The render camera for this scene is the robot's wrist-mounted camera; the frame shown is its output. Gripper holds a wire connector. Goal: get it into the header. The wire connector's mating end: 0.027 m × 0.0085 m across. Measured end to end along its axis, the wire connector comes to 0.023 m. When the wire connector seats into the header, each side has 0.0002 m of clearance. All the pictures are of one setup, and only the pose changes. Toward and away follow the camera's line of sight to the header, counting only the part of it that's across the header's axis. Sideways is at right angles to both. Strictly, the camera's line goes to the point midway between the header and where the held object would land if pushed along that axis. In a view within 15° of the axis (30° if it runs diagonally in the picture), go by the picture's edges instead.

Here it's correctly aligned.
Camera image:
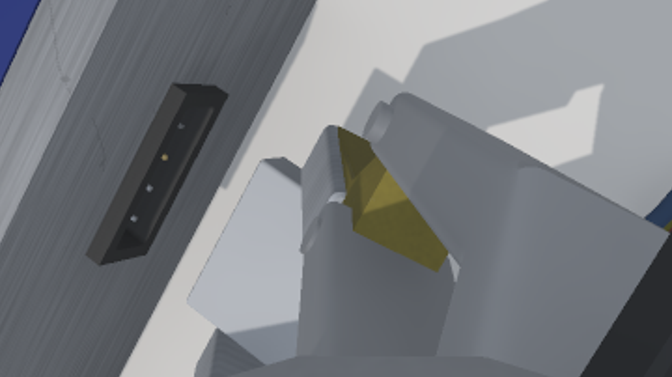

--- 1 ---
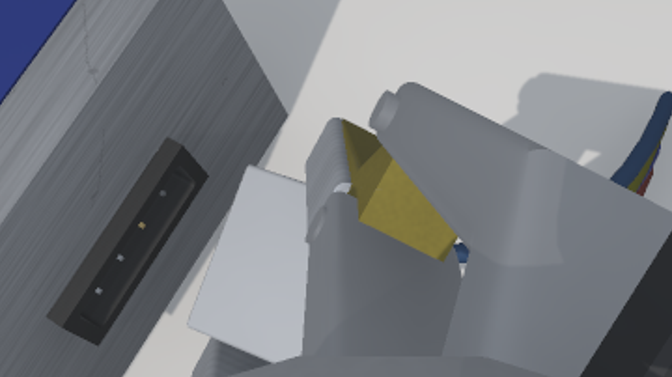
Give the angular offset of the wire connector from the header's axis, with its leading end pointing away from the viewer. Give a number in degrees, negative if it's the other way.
4
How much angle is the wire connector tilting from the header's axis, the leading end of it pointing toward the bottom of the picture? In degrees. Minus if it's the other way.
8
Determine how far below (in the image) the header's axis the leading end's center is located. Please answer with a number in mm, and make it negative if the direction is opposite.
-6.8
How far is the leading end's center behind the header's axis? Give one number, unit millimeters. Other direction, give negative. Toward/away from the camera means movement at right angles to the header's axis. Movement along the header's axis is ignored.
6.9
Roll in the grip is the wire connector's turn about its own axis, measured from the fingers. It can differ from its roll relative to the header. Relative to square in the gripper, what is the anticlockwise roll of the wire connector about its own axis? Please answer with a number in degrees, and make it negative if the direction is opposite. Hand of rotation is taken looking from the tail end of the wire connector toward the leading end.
-16
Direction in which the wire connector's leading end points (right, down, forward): [-0.87, -0.25, 0.43]

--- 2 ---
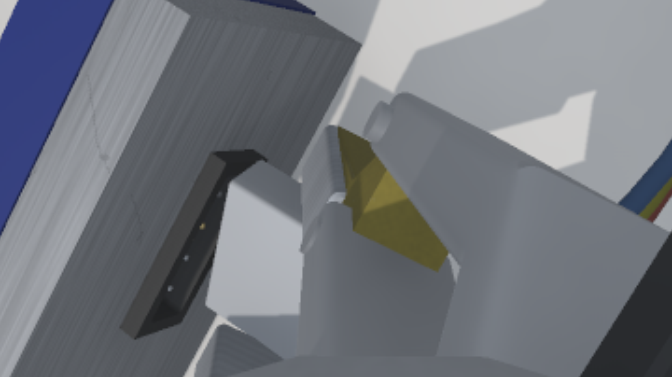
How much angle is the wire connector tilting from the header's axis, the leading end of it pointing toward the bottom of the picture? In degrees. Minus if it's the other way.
3
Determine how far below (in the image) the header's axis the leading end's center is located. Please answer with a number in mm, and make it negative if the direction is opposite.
-4.5
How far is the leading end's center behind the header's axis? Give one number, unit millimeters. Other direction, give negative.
0.9
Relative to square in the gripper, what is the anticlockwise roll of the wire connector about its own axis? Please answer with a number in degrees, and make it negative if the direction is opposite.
26
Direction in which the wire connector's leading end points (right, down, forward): [-0.81, -0.45, 0.39]

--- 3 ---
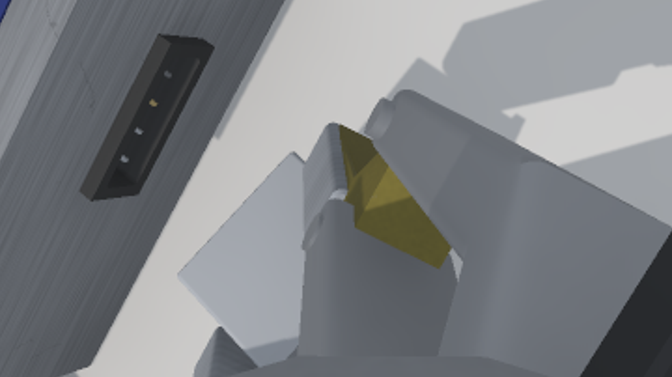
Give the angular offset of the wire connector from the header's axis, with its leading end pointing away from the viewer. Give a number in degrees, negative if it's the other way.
4
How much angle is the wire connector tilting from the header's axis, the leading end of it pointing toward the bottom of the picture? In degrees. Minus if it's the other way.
-6
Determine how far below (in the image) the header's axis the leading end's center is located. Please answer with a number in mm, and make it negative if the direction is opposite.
3.4
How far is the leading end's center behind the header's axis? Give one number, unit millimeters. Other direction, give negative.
-7.0
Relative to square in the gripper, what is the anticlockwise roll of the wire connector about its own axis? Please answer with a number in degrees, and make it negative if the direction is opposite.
-20
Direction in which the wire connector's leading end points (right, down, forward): [-0.66, -0.57, 0.48]
